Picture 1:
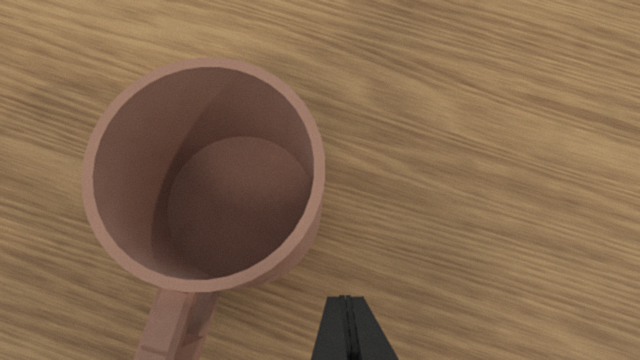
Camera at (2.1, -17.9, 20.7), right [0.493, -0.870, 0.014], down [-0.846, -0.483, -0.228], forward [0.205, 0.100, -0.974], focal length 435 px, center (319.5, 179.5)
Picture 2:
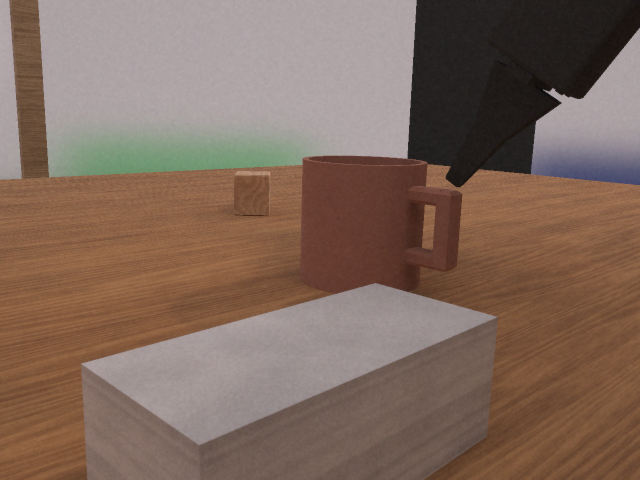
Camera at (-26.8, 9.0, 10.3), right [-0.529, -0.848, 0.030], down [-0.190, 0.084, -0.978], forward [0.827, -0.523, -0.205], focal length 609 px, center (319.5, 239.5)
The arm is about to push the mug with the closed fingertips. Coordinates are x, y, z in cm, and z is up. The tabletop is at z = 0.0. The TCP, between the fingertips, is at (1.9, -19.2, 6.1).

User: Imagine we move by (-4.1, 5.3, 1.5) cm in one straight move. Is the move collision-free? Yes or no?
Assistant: Yes

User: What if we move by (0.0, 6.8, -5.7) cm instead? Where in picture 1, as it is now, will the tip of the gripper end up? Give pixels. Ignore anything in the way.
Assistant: (209, 226)

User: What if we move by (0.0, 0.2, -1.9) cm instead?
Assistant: (336, 302)
